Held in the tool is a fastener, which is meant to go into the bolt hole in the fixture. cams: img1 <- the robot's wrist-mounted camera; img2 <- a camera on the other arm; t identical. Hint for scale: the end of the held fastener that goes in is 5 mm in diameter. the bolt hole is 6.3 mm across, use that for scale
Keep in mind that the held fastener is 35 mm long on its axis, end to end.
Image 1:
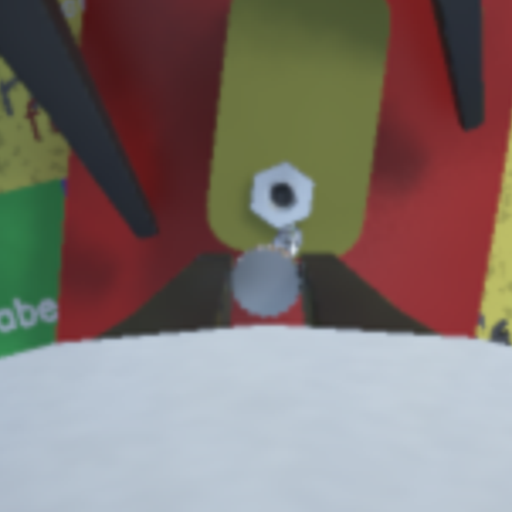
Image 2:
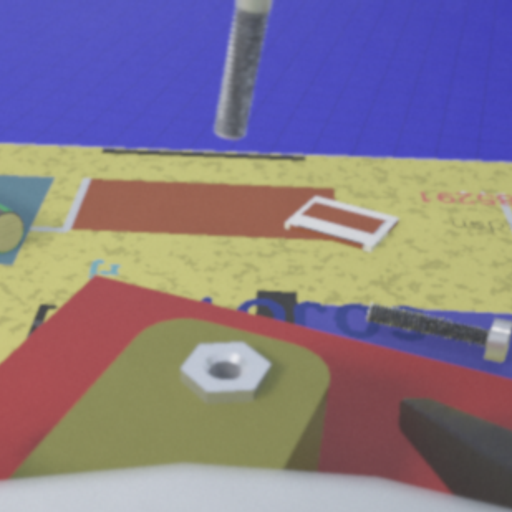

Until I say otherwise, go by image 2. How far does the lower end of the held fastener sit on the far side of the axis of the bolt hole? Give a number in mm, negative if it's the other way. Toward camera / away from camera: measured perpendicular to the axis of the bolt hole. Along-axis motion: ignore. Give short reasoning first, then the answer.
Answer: Tip at (229, 132), bolt hole at (225, 366)
Gap along the axis ≈ 44.3 mm
Pushed straight in, it lands at (221, 364)
Its miss has a component of 1.6 px further from the camera
Scale that way ≈ 3.22 px/mm
Offset = 1.6 / 3.22 = 0.5 mm
=> 0.5
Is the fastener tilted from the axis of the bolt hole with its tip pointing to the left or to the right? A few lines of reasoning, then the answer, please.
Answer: Tip at (229, 132)
10 mm back along its center line: (241, 67)
If it were straight, that would be at (231, 66)
The difference has a component of 10.0 px to the right
At about 6.88 px/mm, that's 10.0 / 6.88 = 1.5 mm
Its rear end leans asin(1.5 / 10) = 9° that way, so its tip points to the left
=> Left
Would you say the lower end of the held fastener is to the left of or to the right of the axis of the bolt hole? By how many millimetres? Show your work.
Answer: Tip at (229, 132), bolt hole at (225, 366)
Gap along the axis ≈ 44.3 mm
Pushed straight in, it lands at (221, 364)
Its miss has a component of 3.9 px to the left
Scale that way ≈ 5.39 px/mm
Offset = 3.9 / 5.39 = 0.7 mm
=> Left, 0.7 mm
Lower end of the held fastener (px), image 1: (290, 236)
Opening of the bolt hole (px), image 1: (282, 195)
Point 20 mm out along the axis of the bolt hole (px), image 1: (283, 211)
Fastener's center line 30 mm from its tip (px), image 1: (269, 276)
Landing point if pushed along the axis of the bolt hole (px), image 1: (285, 196)
